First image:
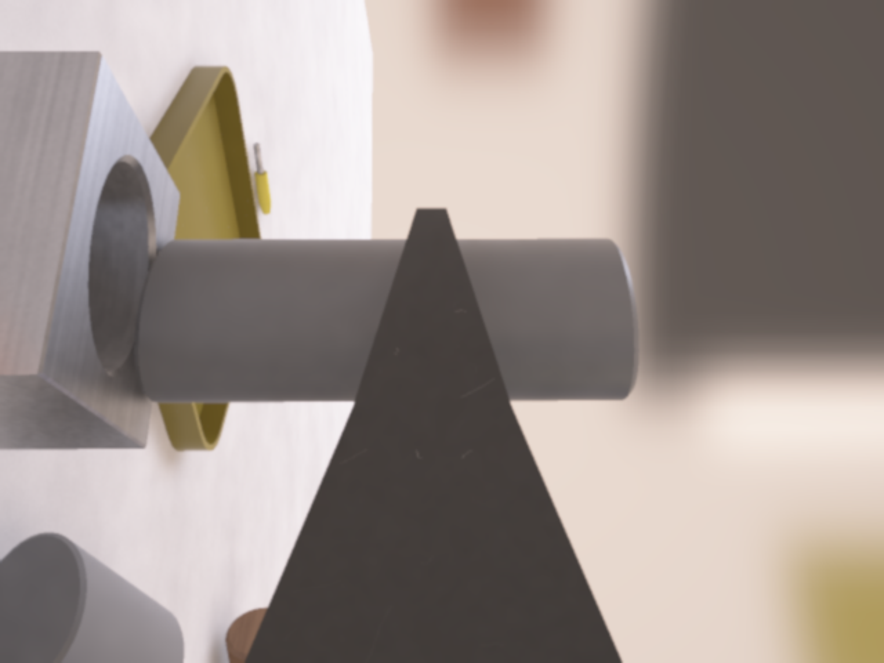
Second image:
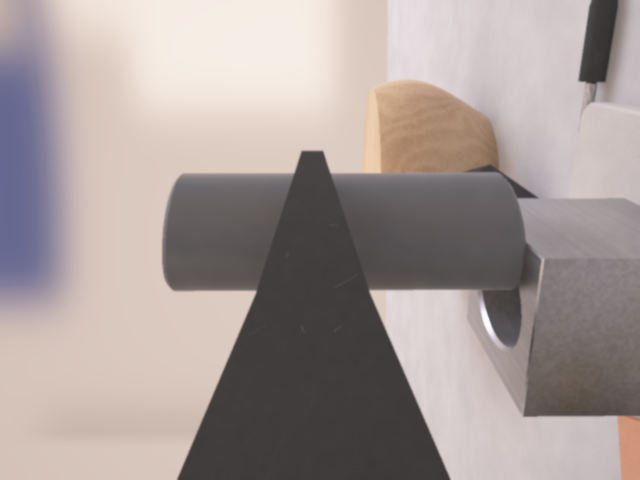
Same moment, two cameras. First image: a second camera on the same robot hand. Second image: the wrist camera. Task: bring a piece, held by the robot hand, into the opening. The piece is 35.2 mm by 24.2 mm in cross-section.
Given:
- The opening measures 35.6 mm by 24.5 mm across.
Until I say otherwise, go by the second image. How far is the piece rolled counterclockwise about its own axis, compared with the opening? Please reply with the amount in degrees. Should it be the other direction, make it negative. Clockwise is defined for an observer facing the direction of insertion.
-25
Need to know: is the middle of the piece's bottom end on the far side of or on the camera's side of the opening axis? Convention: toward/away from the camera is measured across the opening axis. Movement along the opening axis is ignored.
Camera's side
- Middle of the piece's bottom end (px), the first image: (163, 318)
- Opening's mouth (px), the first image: (126, 264)
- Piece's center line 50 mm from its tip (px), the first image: (436, 317)
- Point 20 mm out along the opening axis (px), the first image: (250, 263)
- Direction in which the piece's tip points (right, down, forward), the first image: [-1.00, 0.00, -0.01]
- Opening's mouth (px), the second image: (496, 295)
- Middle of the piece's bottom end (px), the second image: (505, 229)
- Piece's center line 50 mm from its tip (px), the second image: (309, 229)
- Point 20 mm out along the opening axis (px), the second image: (422, 295)
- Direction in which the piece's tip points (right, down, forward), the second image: [1.00, 0.00, 0.01]
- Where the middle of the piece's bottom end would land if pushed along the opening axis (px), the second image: (506, 229)
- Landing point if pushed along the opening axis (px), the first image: (162, 318)
